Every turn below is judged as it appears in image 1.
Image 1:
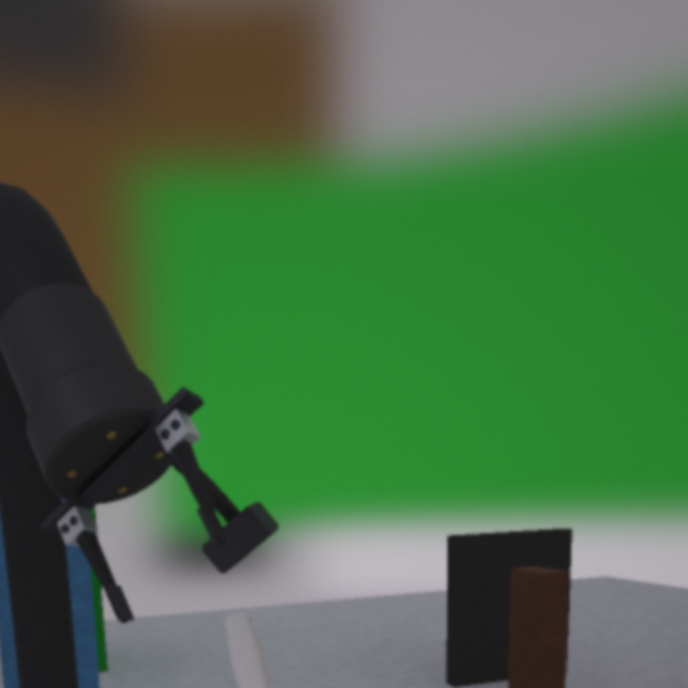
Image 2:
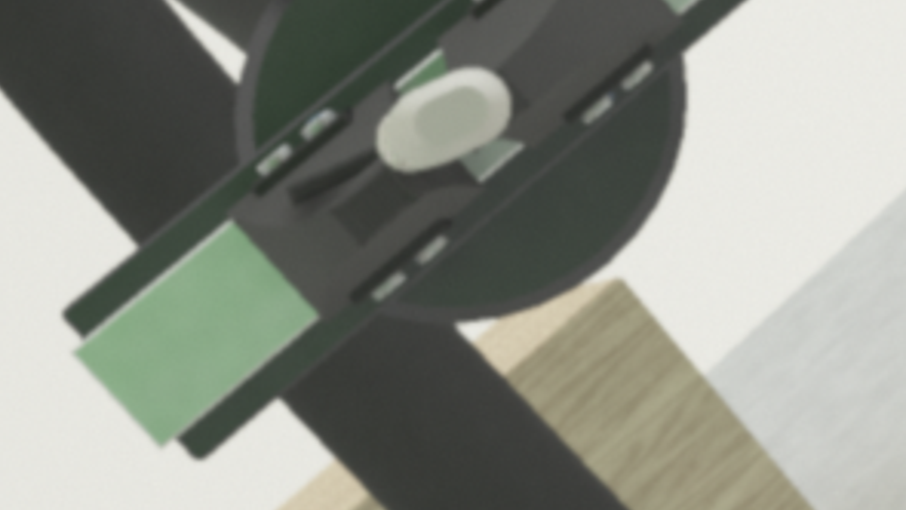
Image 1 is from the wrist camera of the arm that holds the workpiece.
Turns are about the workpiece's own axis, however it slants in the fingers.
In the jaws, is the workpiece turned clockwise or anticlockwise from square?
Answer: Anticlockwise
